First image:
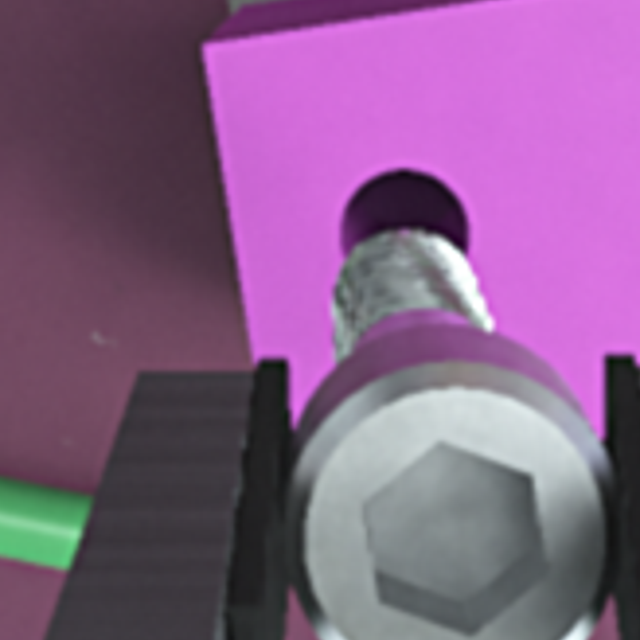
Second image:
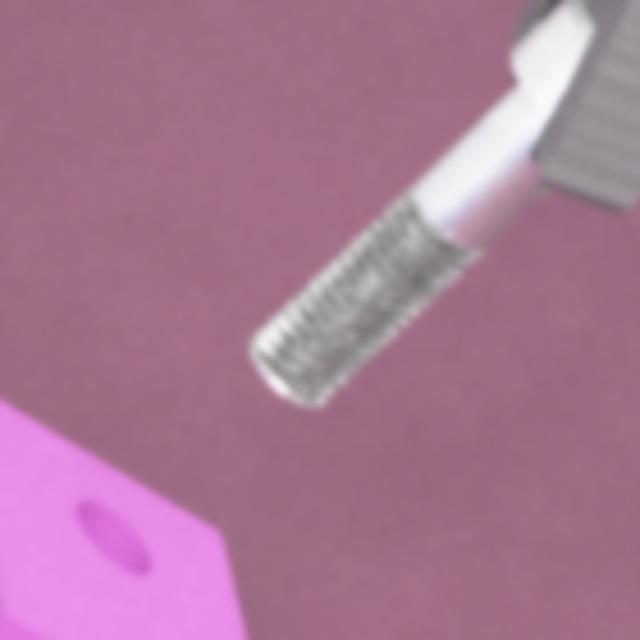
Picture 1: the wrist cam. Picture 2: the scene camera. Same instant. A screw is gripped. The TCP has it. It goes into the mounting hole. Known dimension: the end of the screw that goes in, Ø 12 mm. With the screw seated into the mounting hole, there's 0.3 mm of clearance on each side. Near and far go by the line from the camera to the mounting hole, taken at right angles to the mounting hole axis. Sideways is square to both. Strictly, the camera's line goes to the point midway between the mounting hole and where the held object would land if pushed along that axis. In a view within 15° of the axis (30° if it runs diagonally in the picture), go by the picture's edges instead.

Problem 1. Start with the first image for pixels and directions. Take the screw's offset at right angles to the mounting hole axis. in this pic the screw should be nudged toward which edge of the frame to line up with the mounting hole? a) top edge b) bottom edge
b
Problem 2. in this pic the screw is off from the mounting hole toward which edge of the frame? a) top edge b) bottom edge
a
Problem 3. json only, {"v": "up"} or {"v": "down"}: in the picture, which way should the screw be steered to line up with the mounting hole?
{"v": "down"}
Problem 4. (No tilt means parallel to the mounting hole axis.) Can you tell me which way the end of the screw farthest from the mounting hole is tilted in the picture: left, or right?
Right
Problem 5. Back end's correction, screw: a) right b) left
b
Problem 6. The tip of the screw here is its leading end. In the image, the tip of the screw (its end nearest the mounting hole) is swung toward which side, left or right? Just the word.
left
